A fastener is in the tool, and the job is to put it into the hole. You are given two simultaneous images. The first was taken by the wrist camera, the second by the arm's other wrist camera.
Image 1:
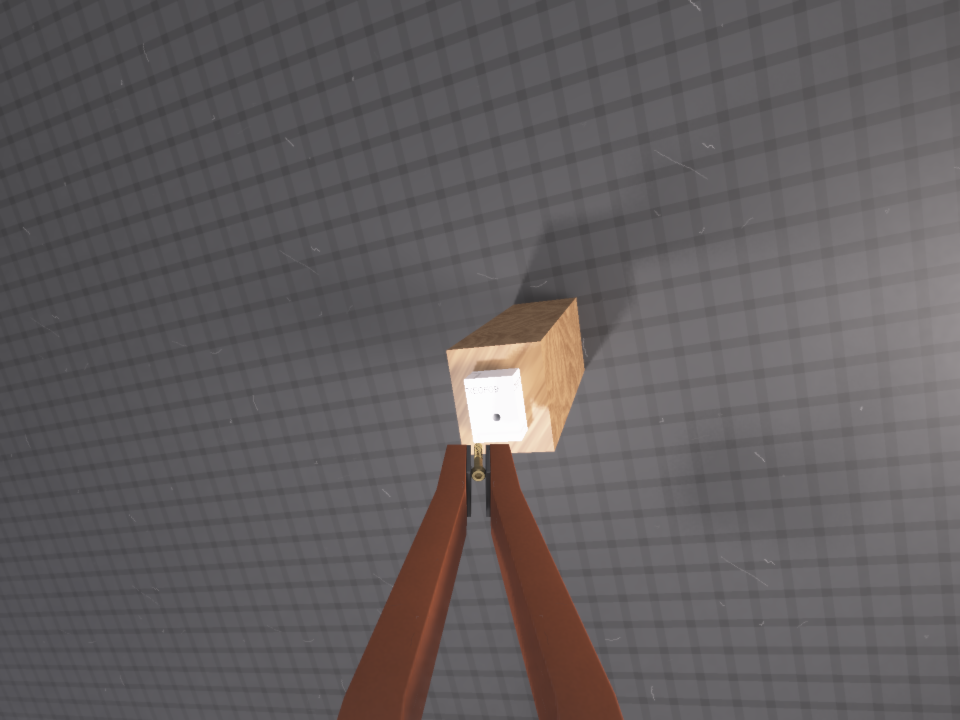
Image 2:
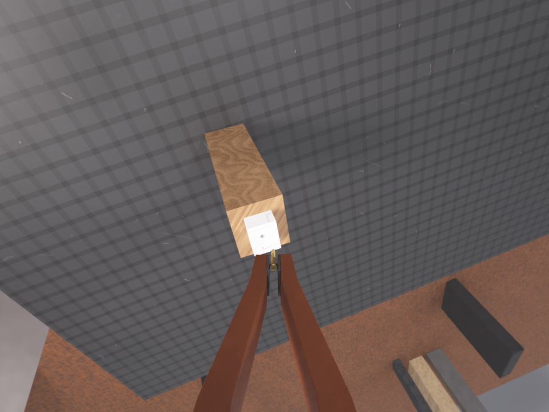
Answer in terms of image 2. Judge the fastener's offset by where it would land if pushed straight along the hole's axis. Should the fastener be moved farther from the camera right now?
Yes
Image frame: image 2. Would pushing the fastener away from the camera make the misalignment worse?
No
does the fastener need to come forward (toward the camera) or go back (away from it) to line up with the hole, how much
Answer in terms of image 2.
back, 3.4 mm
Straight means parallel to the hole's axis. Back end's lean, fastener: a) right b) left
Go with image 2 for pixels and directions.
b
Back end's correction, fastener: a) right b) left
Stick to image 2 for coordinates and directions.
a
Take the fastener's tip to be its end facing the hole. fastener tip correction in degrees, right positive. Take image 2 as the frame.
-12
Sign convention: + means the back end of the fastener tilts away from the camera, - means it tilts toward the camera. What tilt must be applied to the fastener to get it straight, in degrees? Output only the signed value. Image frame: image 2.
+15
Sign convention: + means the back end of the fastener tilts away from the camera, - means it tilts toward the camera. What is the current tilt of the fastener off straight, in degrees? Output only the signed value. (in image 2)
-15
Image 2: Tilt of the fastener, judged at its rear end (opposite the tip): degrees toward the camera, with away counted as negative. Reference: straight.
15°
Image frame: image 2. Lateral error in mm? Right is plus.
2.8 mm
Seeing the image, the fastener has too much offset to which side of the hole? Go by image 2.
The right
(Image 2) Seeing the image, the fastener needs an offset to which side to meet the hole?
The left
